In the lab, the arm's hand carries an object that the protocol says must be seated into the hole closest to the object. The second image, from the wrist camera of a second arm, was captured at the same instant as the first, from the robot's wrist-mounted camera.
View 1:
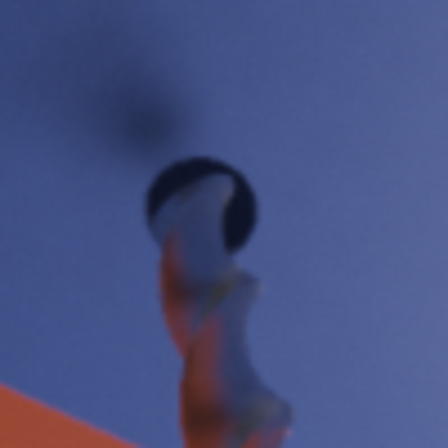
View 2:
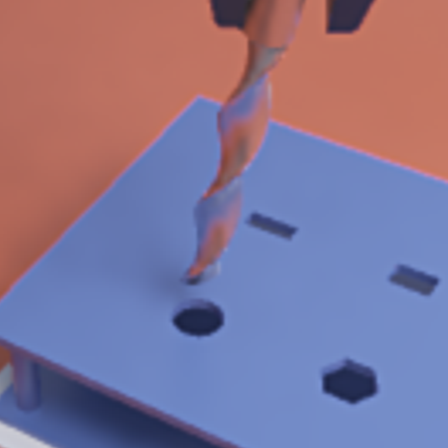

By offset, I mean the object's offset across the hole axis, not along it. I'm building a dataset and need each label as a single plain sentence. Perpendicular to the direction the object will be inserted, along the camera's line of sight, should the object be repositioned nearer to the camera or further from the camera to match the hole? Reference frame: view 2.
It should be repositioned nearer to the camera.

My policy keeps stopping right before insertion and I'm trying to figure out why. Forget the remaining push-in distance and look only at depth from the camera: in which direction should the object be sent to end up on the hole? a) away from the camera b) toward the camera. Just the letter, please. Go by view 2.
b

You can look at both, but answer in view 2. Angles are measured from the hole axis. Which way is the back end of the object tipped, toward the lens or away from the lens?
Toward the lens

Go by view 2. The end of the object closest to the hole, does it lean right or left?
It leans left.
